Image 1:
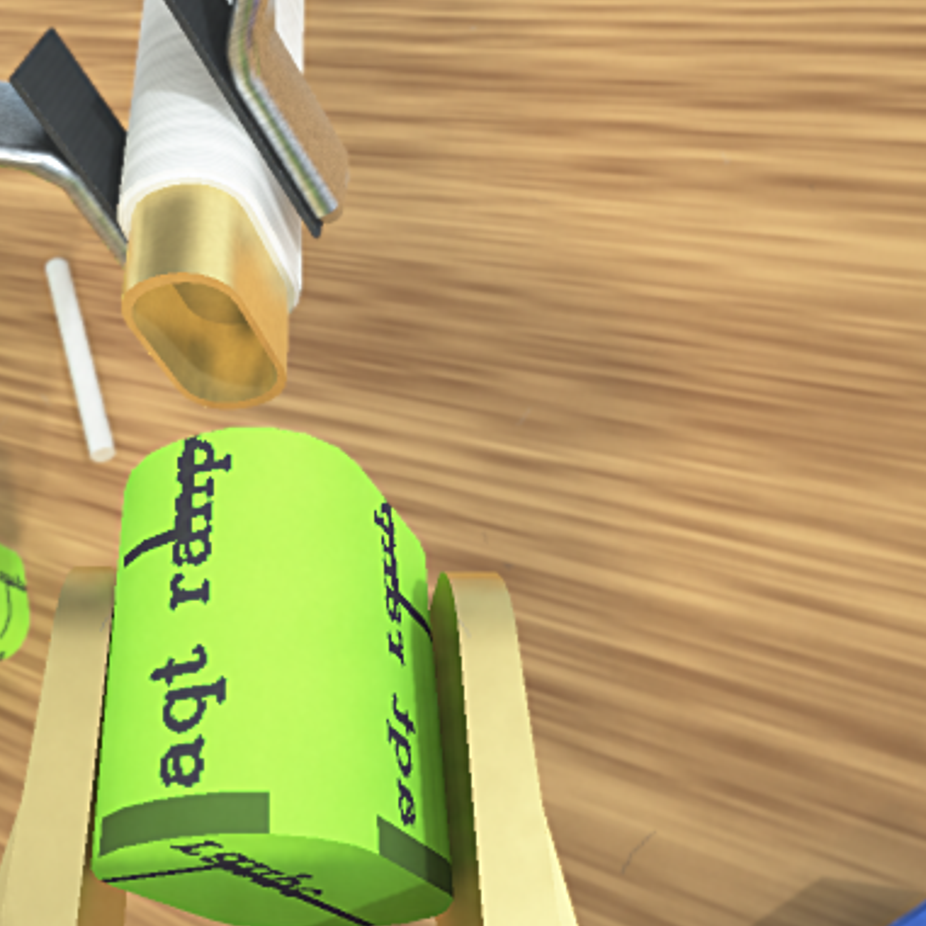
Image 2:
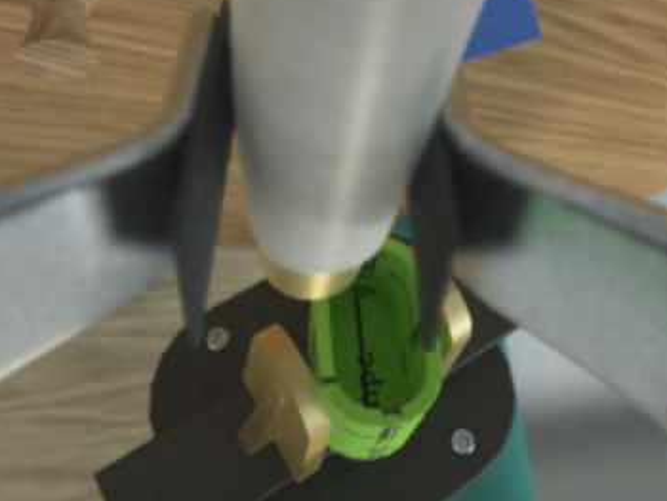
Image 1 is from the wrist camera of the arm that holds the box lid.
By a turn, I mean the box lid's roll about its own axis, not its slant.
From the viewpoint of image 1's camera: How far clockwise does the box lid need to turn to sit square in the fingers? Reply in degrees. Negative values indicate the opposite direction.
27
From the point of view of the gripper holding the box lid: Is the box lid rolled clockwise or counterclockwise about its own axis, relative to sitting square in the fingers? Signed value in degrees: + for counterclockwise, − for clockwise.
27
